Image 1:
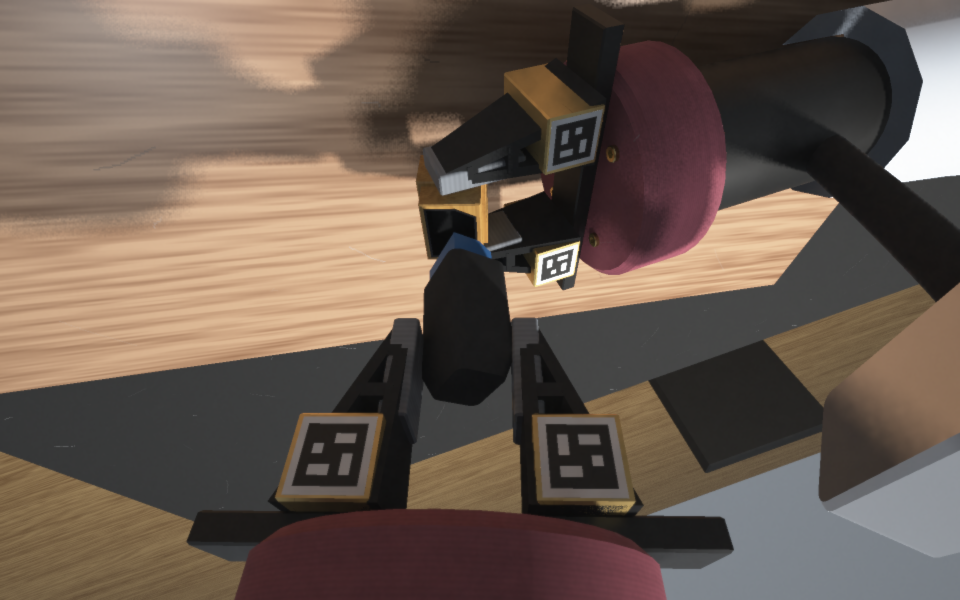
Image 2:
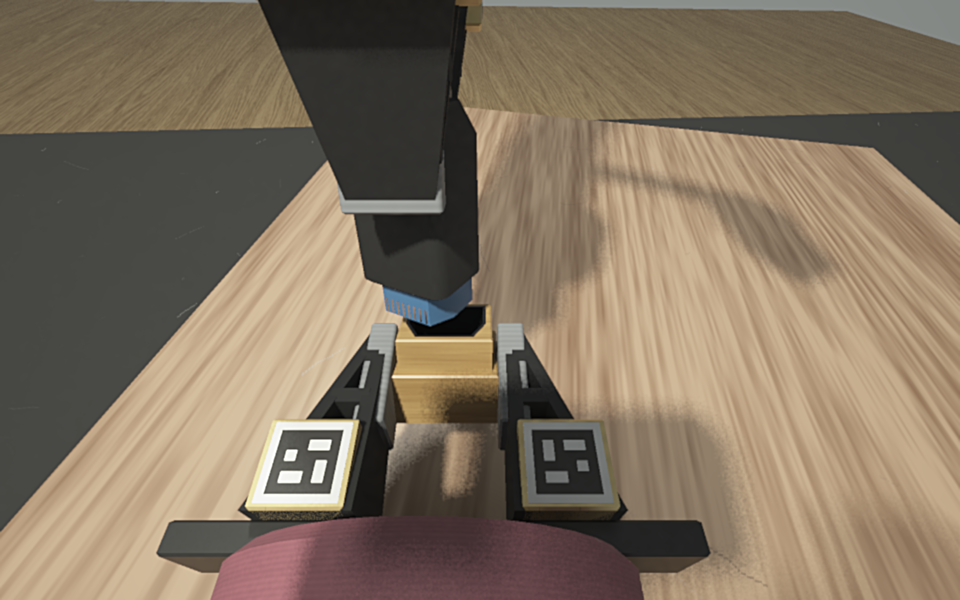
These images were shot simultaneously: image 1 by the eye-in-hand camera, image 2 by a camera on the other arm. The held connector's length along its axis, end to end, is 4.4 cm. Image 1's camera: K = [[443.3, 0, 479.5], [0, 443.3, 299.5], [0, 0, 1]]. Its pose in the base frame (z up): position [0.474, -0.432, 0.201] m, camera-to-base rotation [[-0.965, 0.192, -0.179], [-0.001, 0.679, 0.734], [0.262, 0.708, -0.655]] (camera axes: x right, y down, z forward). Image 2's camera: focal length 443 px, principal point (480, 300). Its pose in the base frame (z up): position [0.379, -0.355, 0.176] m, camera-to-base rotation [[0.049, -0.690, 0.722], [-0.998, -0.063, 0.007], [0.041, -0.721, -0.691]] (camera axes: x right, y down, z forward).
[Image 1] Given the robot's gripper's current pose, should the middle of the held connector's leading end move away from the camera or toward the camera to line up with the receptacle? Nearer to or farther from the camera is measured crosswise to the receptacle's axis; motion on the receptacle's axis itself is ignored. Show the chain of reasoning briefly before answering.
Image 1: tip at (461, 258), receptacle at (452, 234)
Image 2: tip at (425, 304), receptacle at (446, 320)
Let g be the gap along the axis, d the offset away from image 1's camera, and s the offset to the right in image 1
s ≈ 3.4 mm
In image 1 it looks 7.0 mm out along the axis: 0.67 g + 0.74 d - 0.01 s = 7.0
In image 2 it looks -4.8 mm across the axis (right is positive): -0.98 d - 0.22 s = -4.8
Solving: g = 5.9 mm, d = 4.1 mm
Answer: toward
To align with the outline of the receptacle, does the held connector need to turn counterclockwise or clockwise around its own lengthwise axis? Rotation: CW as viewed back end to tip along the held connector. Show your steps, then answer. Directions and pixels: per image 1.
Across its tip, its midline runs from (441, 251) to (481, 264)
Matched to the receptacle, that would run from (439, 259) to (483, 256)
So it's rolled about 30° clockwise
Answer: counterclockwise
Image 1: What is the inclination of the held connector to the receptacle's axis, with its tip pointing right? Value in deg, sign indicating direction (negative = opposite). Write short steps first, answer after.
Tip at (461, 258)
30 mm back along its center line: (465, 340)
If it were straight, that would be at (456, 339)
The difference has a component of 9.6 px right
At about 3.82 px/mm, that's 9.6 / 3.82 = 2.5 mm
Its back end leans asin(2.5 / 30) = 5° that way, so its tip points left
Answer: -5
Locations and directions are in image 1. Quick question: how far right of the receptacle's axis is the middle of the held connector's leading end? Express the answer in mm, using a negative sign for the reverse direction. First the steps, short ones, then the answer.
Tip at (461, 258), receptacle at (452, 234)
Gap along the axis ≈ 5.9 mm
Pushed straight in, it lands at (462, 245)
Its miss has a component of 11.0 px right
Scale that way ≈ 3.24 px/mm
Offset = 11.0 / 3.24 = 3.4 mm
Answer: 3.4
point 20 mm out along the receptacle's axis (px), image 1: (448, 282)
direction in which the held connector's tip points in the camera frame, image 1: [-0.06, -0.78, 0.63]
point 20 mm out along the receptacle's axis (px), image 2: (443, 243)
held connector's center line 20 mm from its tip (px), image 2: (417, 224)
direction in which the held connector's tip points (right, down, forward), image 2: [0.02, 0.85, 0.53]
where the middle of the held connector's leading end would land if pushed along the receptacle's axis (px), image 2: (426, 326)
